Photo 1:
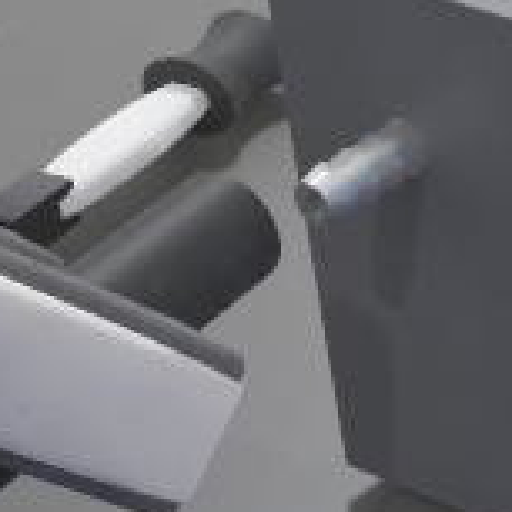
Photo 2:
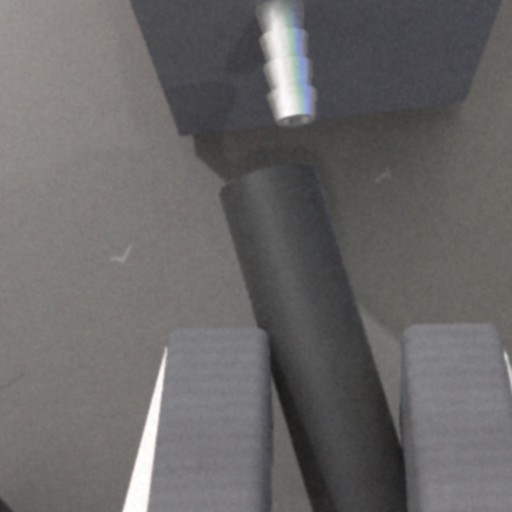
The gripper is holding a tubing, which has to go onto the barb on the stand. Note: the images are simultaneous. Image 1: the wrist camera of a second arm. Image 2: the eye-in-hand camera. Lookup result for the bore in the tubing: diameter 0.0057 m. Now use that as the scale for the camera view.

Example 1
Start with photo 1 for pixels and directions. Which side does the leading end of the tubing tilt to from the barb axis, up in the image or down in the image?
Up

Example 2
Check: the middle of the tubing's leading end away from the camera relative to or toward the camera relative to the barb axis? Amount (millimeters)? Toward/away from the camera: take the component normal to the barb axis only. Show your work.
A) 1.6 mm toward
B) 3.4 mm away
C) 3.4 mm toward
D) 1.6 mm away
Photo 1: leading end at (231, 225), barb at (311, 204)
Photo 2: leading end at (266, 180), barb at (295, 120)
Let g be the gap along the axis, d the offset away from photo 1's camera, and s the offset downward in photo 1
s ≈ -2.0 mm
In photo 1 it looks 6.8 mm out along the axis: 0.81 g + 0.59 d = 6.8
In photo 2 it looks -3.9 mm across the axis (right is positive): -0.82 d + 0.57 s = -3.9
Solving: g = 5.9 mm, d = 3.4 mm
Answer: B

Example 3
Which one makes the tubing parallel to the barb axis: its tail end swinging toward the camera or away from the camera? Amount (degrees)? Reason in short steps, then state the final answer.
If it were straight, the tubing would be seen about 55° from end-on
It's seen about 48° from end-on
Its tail end leans 55 - 48 = 7° toward the camera, so its leading end points away from the camera
Answer: Away, 7 degrees
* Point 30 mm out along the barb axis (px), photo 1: (53, 363)
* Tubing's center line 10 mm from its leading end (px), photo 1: (160, 279)
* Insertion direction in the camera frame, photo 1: [0.55, -0.50, 0.67]
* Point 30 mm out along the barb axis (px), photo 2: (336, 401)
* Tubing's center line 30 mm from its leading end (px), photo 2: (349, 454)
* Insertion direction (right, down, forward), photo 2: [-0.15, -0.98, 0.12]
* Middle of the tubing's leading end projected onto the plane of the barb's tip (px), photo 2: (259, 126)
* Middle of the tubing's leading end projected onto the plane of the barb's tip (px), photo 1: (279, 196)
